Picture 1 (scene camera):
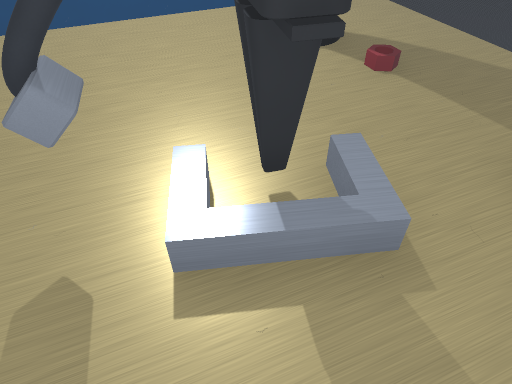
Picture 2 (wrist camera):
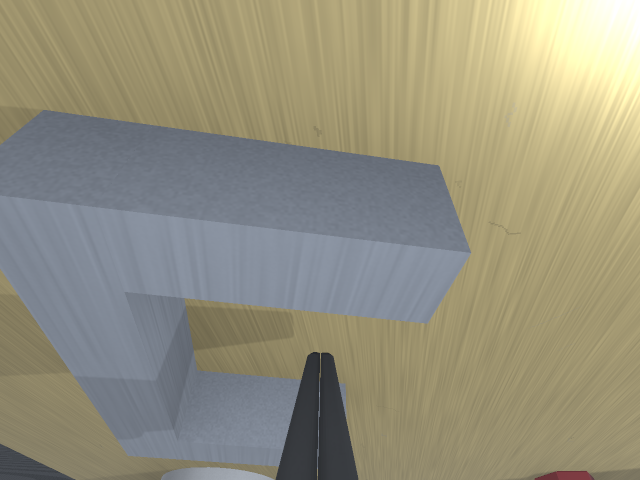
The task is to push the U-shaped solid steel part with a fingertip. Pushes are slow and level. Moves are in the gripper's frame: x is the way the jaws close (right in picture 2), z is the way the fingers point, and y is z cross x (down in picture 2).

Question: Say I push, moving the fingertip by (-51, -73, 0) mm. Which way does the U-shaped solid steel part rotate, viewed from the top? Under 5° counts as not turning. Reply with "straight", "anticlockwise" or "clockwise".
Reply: anticlockwise

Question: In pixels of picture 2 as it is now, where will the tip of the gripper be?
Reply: (46, 159)

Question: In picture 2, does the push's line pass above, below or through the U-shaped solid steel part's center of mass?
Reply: Above it

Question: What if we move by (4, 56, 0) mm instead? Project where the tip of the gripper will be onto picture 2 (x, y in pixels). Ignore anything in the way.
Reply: (329, 427)

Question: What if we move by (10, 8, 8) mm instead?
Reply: (349, 353)
